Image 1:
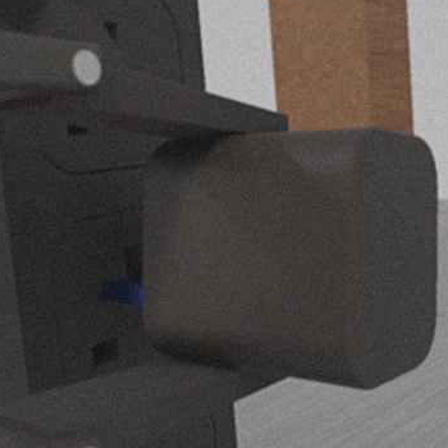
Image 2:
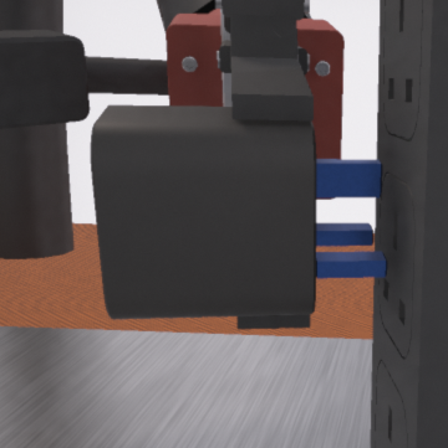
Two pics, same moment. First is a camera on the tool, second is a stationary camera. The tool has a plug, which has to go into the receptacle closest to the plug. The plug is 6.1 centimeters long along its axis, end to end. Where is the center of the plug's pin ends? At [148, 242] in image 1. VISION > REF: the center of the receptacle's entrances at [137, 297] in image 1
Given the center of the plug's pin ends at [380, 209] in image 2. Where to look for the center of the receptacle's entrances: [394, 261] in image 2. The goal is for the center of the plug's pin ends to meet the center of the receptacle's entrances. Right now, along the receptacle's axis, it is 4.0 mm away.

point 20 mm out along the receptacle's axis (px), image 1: [205, 303]
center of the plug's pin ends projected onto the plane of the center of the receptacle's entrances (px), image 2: [396, 210]

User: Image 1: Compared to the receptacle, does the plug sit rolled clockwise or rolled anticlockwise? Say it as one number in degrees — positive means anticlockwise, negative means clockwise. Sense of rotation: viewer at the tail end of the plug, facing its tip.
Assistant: -8

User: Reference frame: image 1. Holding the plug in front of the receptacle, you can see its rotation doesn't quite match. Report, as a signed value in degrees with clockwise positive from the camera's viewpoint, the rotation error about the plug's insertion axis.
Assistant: +8 degrees
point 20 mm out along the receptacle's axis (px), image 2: [311, 262]
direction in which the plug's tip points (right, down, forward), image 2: [0.99, -0.03, 0.17]
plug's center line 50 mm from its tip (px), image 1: [345, 252]

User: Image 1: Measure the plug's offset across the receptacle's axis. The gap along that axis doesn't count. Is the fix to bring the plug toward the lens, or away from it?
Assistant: Away from the lens, 2 mm.

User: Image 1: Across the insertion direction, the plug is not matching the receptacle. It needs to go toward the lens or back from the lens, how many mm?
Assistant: Back from the lens, 2 mm.

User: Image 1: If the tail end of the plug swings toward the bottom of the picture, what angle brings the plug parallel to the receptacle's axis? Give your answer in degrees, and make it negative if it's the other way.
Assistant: -1

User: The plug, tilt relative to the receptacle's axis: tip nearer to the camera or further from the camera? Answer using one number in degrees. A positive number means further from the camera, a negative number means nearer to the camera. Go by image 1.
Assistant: 1
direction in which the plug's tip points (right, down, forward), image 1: [-0.83, -0.01, 0.56]
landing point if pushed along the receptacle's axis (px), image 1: [135, 241]

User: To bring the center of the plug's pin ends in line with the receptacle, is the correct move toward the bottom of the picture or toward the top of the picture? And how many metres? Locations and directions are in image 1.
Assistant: down, 0.013 m

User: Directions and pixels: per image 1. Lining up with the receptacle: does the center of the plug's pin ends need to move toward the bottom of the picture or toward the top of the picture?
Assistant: down
